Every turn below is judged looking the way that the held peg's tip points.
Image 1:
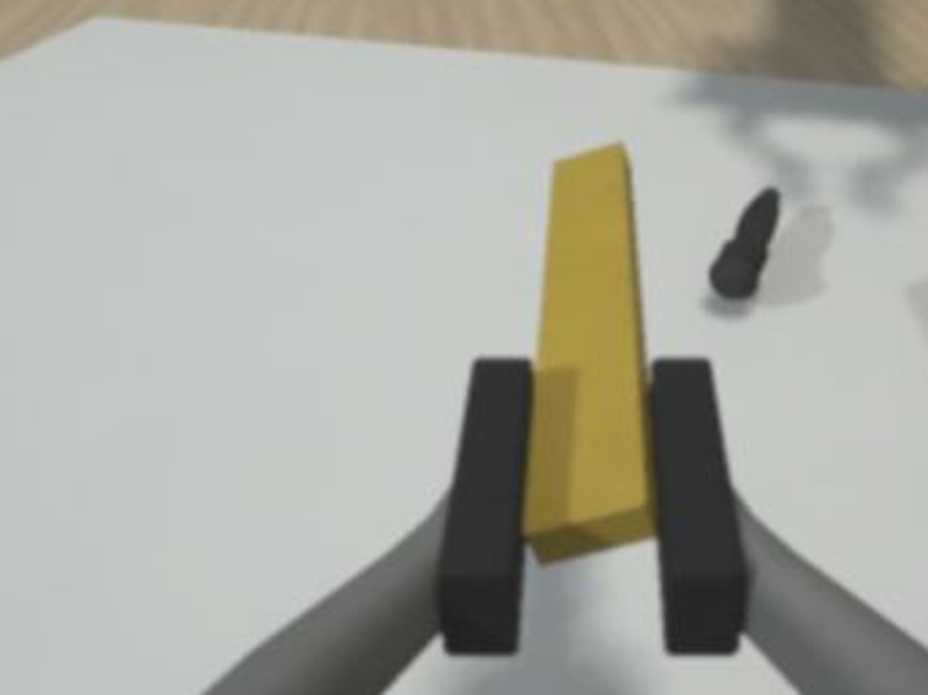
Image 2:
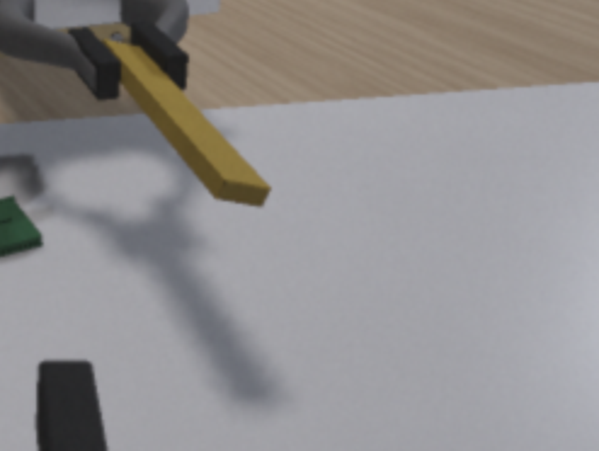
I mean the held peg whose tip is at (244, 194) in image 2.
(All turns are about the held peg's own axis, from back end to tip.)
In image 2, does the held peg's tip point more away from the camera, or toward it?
toward
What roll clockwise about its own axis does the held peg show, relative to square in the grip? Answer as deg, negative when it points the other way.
-19
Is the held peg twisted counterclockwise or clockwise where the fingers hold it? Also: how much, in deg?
counterclockwise, 19°
